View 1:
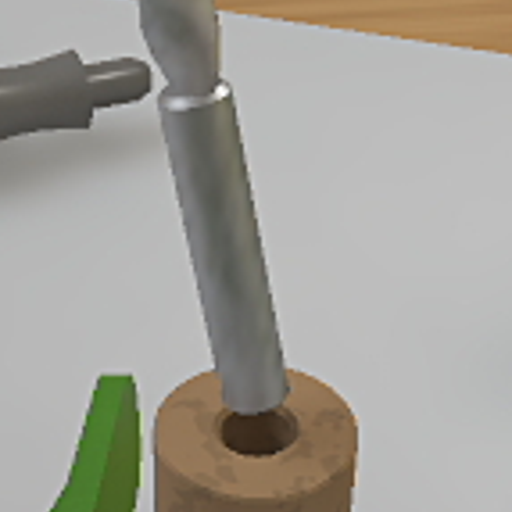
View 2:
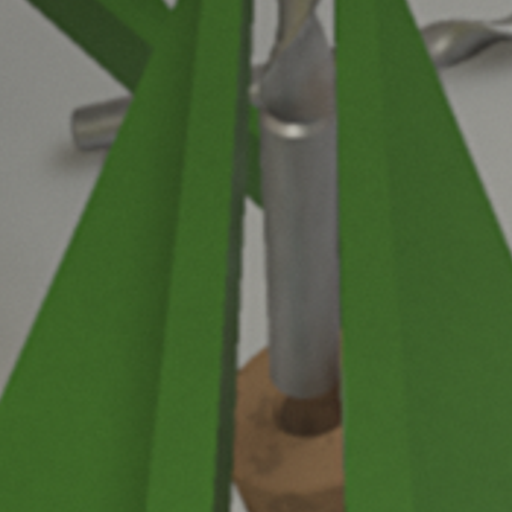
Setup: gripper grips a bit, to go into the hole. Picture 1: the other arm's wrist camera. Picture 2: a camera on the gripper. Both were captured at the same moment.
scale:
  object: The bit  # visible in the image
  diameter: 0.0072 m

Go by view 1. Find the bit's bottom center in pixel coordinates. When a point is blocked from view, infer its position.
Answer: (256, 400)

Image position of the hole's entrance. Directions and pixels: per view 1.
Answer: (256, 427)

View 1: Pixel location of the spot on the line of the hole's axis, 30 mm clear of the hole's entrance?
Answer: (266, 192)

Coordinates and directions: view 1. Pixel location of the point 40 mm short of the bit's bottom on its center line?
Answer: (181, 35)

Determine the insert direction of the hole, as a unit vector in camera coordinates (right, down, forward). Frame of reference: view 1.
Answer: [-0.06, 0.74, 0.67]

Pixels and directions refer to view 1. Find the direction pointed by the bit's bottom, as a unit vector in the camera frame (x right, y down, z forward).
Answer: [0.15, 0.83, 0.53]

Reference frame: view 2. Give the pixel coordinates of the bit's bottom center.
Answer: (304, 376)

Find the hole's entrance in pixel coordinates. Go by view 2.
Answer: (314, 402)

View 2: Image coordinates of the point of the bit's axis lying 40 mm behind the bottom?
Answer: (297, 62)

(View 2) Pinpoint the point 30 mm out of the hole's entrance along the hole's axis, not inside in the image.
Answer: (226, 189)

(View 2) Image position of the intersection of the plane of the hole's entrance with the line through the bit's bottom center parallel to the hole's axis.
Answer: (315, 401)

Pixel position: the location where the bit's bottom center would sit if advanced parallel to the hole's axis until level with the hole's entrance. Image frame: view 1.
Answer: (255, 427)

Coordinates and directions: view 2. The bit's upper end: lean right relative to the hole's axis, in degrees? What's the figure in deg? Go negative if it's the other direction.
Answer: +15

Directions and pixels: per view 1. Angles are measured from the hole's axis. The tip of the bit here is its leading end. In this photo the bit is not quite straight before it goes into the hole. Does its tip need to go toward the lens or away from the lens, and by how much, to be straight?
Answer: Away from the lens, 9°

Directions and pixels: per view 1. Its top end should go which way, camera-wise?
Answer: Toward the camera.

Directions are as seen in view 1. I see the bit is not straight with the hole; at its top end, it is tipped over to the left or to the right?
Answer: It is tipped to the left.

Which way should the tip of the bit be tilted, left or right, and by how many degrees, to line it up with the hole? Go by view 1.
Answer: Left, 12 degrees
